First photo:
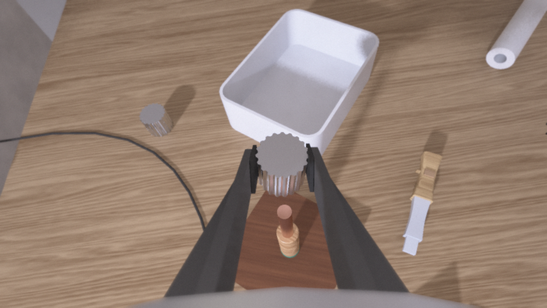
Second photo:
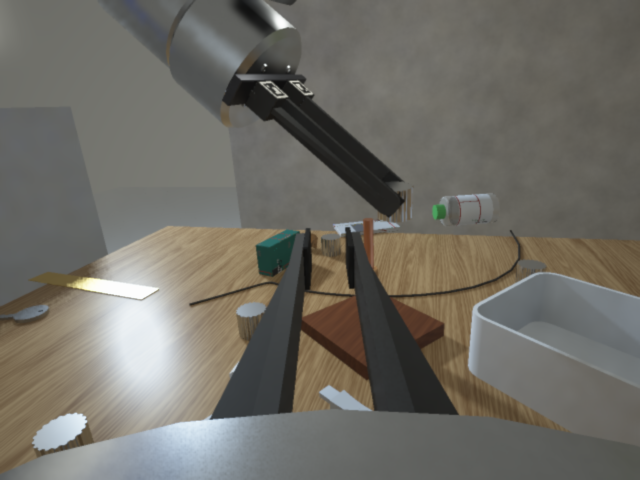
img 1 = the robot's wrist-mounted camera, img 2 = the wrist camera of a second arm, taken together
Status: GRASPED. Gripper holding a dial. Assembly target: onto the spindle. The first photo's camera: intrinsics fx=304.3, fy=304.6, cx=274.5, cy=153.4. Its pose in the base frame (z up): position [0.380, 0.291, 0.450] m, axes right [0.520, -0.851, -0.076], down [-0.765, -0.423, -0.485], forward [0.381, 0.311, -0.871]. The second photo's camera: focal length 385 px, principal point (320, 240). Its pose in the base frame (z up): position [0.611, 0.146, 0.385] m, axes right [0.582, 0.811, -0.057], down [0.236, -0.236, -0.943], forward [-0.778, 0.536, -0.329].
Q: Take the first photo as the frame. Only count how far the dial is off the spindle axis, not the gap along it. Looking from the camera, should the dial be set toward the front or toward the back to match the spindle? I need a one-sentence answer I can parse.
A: It should be set toward the front.
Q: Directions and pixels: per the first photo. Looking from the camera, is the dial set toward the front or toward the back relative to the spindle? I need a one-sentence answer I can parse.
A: It is set toward the back.
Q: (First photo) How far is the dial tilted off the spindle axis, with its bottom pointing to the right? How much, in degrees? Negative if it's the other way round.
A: -4.9
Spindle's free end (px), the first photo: (284, 211)
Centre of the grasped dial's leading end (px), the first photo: (281, 175)
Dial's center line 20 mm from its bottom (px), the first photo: (282, 155)
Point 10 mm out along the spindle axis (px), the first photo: (283, 204)
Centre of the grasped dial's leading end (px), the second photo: (394, 216)
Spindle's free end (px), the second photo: (368, 219)
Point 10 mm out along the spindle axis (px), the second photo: (368, 205)
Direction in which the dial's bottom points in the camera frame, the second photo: [0.07, 0.91, 0.41]
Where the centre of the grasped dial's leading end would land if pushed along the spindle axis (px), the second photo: (394, 220)
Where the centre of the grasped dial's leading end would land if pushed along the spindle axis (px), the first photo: (281, 177)
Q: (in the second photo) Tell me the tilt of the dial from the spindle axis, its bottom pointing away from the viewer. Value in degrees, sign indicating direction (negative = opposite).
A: +4.9
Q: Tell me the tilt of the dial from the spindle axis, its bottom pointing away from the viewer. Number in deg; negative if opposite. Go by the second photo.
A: +4.9
